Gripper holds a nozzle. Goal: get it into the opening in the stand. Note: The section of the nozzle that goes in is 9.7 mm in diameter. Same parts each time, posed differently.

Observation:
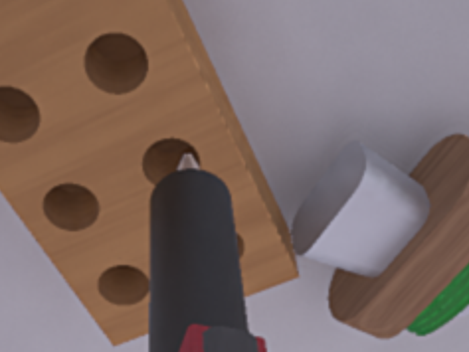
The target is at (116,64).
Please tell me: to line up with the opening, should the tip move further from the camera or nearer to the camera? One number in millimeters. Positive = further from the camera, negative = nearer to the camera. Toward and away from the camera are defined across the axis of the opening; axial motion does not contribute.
-16
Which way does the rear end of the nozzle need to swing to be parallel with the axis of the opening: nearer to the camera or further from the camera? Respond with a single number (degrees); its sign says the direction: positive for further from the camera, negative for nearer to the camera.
0.0
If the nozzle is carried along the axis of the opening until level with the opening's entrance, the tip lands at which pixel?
(186,140)
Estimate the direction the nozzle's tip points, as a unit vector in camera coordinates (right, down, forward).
[-0.04, -0.68, 0.74]

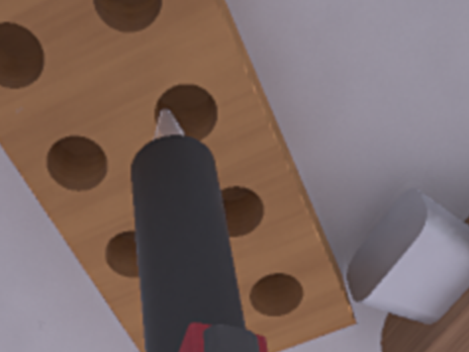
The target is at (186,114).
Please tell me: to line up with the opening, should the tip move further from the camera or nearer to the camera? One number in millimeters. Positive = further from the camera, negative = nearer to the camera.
2
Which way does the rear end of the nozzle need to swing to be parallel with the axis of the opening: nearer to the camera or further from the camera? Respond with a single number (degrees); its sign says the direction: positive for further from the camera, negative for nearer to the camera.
-11.3
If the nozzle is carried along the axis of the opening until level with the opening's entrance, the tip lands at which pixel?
(165,107)
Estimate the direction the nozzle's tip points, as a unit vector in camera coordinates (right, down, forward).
[-0.10, -0.77, 0.63]

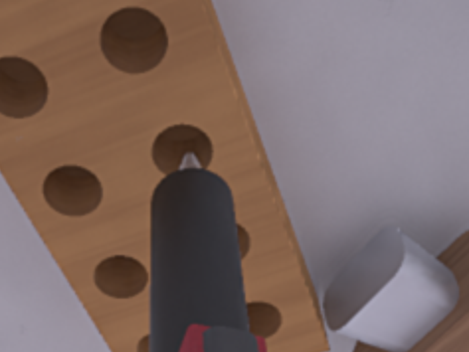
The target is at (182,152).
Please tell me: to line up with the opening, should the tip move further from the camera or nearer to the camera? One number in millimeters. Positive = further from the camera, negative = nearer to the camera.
-1
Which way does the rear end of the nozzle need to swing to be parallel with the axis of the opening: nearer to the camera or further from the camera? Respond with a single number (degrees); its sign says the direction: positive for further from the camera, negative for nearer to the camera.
-0.1
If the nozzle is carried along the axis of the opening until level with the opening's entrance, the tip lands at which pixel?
(189,154)
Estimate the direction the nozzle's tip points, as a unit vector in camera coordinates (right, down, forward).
[-0.03, -0.68, 0.73]

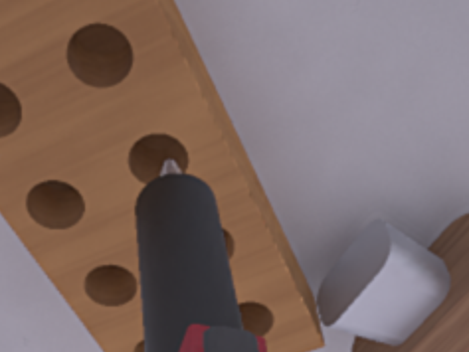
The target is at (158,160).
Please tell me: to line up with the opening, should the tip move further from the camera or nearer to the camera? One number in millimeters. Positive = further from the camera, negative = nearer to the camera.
1
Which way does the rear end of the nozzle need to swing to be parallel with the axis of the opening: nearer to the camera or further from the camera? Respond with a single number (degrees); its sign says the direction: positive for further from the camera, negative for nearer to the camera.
0.9
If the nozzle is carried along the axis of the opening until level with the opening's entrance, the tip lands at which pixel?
(169,156)
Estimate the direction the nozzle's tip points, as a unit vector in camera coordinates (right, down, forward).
[-0.09, -0.66, 0.74]

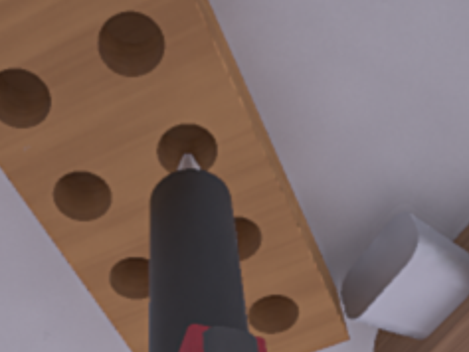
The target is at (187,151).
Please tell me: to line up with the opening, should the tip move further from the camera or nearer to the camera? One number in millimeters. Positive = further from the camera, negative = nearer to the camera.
0
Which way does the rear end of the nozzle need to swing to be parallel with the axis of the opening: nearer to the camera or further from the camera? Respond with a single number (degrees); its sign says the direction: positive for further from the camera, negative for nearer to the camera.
0.0
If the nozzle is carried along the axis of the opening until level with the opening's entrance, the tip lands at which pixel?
(187,151)
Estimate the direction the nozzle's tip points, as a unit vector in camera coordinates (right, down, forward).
[-0.04, -0.68, 0.74]

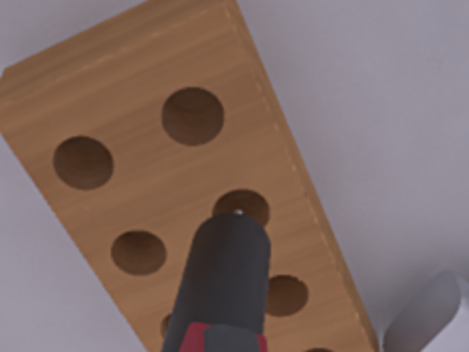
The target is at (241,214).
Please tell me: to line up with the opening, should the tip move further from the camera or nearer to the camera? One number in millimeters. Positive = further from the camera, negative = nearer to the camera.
1
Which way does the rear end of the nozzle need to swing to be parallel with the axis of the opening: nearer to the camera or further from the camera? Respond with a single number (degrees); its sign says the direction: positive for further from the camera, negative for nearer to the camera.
10.2
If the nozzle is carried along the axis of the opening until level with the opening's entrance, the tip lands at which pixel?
(237,209)
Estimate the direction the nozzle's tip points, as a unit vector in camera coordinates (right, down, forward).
[0.12, -0.53, 0.84]

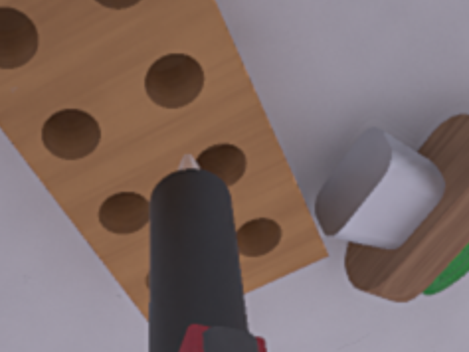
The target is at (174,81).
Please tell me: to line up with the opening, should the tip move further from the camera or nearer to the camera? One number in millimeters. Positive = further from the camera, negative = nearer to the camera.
-8
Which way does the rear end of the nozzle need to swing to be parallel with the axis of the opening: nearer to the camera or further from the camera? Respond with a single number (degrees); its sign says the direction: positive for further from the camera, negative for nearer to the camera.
6.7
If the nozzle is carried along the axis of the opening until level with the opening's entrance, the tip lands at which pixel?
(175,118)
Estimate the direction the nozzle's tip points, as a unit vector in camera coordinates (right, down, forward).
[-0.04, -0.68, 0.74]

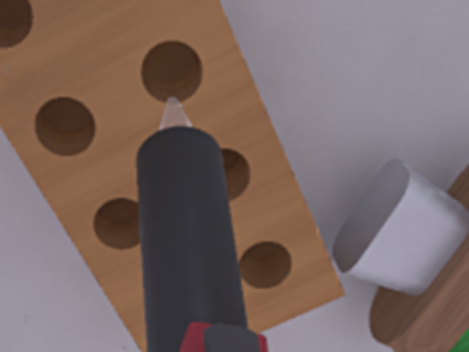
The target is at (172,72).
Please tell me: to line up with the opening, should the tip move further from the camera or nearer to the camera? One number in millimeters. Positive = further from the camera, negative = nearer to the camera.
-2
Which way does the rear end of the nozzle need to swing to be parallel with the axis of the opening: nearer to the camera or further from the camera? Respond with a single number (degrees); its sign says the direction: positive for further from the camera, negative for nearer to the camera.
-19.9
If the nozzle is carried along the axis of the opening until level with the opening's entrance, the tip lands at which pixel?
(169,84)
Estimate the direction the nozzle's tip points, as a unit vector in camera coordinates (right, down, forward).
[-0.08, -0.80, 0.60]
